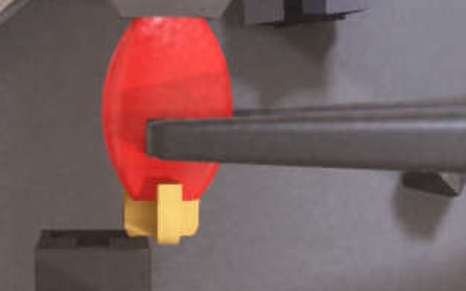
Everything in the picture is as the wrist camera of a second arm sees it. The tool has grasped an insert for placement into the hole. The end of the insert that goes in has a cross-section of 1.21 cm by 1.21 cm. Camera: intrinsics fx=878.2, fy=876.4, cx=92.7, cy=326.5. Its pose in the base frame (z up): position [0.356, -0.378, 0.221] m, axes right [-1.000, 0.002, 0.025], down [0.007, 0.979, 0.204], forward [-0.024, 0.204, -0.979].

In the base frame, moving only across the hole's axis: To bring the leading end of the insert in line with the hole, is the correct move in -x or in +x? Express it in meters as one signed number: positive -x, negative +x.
-0.0114
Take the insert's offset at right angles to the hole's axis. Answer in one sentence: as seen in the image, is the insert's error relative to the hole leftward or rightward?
Its error is rightward.
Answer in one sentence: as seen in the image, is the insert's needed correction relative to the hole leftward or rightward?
Its needed correction is leftward.
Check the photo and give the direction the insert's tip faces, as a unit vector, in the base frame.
[0.00, 1.00, -0.08]
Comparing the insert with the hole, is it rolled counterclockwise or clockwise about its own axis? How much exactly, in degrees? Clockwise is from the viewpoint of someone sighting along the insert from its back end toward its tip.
4° counterclockwise
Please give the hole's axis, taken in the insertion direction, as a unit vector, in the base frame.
[0.00, 1.00, -0.08]
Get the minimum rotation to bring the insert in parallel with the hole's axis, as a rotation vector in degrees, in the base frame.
[0, 0, 0]
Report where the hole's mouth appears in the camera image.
[93, 238]
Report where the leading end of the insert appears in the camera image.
[163, 237]
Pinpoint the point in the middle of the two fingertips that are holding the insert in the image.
[141, 135]
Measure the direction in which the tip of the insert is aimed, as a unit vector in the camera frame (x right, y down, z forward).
[0.00, 0.96, 0.28]
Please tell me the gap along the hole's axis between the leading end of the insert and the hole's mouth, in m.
0.0002
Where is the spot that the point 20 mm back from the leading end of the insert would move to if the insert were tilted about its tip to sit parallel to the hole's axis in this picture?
[165, 111]
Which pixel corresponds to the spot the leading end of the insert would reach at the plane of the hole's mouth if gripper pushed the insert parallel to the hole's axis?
[163, 238]
